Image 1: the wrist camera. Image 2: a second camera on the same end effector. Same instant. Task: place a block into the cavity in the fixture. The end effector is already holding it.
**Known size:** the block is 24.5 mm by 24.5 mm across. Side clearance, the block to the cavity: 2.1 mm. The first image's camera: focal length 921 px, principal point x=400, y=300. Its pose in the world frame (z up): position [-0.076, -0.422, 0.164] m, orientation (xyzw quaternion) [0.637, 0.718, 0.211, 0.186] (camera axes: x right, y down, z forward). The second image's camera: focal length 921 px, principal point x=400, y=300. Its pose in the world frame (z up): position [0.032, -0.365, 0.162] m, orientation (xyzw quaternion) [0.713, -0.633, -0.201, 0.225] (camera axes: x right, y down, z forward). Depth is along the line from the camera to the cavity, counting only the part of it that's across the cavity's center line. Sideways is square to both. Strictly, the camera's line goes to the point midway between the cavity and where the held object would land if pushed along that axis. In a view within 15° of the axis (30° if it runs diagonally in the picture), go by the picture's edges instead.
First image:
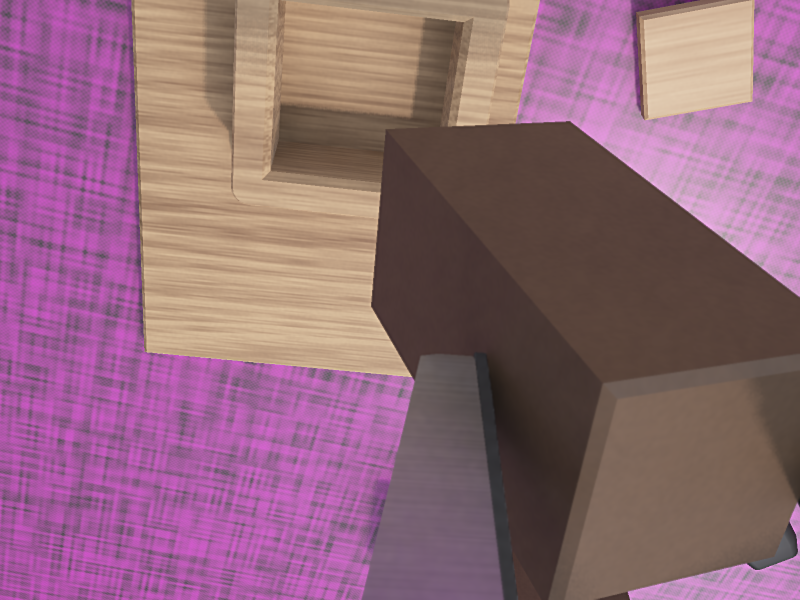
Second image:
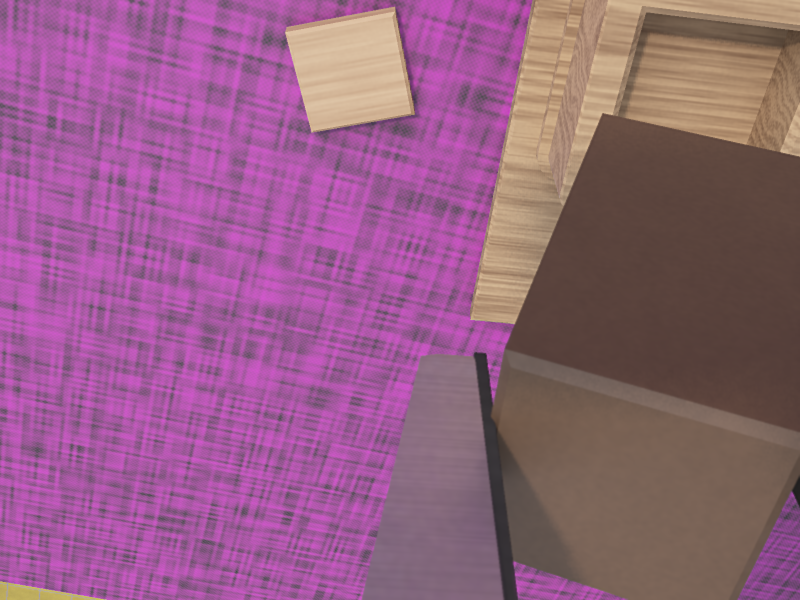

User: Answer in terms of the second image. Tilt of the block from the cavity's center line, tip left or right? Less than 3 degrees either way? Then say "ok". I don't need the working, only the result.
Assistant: right

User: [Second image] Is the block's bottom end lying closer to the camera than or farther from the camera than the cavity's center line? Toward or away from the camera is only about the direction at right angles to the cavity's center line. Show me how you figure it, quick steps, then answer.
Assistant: The second image: tip at x=676, y=218, cavity at x=710, y=112
The first image: tip at x=465, y=212, cavity at x=362, y=102
Let g be the gap along the axis, d the offset away from the second image's camera, and s the offset to the right in the second image
s ≈ -11.1 mm
In the second image it looks 9.0 mm out along the axis: 0.49 g + 0.87 d + 0.06 s = 9.0
In the first image it looks 12.5 mm out along the axis: 0.35 g - 0.7 d + 0.62 s = 12.5
Solving: g = 36.5 mm, d = -9.4 mm
Answer: closer

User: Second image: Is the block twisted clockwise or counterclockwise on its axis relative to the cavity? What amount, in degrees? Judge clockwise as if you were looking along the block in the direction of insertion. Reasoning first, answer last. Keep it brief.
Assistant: Across its tip, its midline runs from x=590, y=197 to x=766, y=239
Matched to the cavity, that would run from x=590, y=195 to x=765, y=241
So it's rolled about 2° counterclockwise
Answer: counterclockwise, 2 degrees

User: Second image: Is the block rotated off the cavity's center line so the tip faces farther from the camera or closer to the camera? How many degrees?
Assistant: farther, 12 degrees

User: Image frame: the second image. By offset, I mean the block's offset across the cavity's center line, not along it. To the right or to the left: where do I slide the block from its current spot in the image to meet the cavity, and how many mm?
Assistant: To the right, 11.1 mm

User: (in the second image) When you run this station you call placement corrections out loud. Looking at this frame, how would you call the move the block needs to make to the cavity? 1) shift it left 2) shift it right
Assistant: 2

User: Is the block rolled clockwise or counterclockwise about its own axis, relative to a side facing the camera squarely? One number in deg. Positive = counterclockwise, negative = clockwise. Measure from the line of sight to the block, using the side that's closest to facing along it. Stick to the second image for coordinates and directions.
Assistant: -5
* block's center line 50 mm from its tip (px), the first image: x=689, y=469
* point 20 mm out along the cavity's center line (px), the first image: x=358, y=153
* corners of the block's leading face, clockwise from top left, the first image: x=390, y=133, x=558, y=125, x=530, y=279, x=375, y=296
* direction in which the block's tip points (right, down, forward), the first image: [-0.33, -0.52, 0.79]
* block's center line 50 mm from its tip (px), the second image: x=621, y=486
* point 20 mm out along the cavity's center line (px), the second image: x=747, y=169
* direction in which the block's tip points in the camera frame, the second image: [0.33, -0.54, 0.78]
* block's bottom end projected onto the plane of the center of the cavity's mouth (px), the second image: x=622, y=105
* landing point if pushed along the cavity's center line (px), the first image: x=451, y=109

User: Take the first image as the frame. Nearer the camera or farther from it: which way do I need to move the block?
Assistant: Nearer the camera.

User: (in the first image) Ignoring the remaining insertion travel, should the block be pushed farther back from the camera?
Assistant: No.

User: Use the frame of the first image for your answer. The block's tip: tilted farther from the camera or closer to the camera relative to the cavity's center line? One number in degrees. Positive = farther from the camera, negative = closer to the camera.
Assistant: -1
